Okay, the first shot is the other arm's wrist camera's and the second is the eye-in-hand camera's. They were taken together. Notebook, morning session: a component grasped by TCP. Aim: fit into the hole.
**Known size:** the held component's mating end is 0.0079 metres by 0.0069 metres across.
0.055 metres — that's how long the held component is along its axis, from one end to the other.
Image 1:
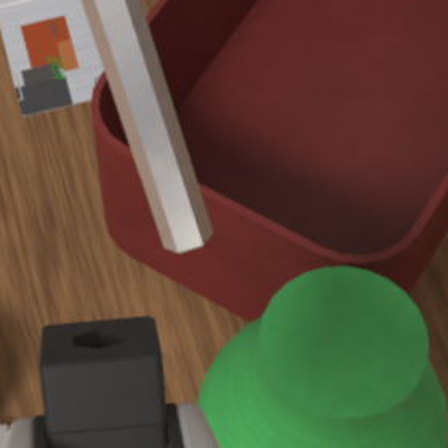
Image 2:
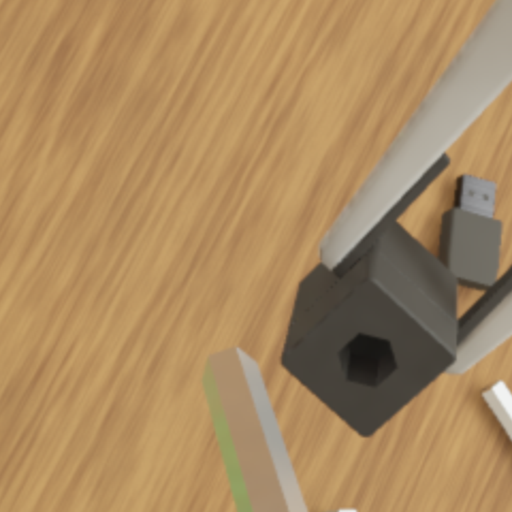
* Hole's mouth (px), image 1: [98, 339]
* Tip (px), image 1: [189, 242]
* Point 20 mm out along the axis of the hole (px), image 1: [86, 209]
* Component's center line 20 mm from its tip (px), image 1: [151, 125]
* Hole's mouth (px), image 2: [367, 360]
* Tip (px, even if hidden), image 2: [228, 370]
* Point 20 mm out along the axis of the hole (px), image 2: [359, 423]
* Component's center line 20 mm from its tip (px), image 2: [251, 443]
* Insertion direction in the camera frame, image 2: [0.14, -0.46, 0.88]
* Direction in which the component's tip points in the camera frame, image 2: [-0.13, -0.50, 0.86]
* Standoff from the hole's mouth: 10.8 mm
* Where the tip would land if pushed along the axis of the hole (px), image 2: [238, 338]
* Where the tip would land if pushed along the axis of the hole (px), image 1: [193, 308]
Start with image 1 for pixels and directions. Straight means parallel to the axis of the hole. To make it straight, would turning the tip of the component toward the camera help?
Yes
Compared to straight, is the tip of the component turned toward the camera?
No
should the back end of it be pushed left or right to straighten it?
right
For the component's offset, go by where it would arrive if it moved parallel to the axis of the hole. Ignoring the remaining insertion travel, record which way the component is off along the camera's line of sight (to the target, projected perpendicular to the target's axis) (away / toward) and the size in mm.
Away, 11.1 mm
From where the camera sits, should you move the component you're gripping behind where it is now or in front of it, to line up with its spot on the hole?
In front
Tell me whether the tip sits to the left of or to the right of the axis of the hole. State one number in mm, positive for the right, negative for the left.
+14.9
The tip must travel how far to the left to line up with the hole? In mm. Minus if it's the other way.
+14.9
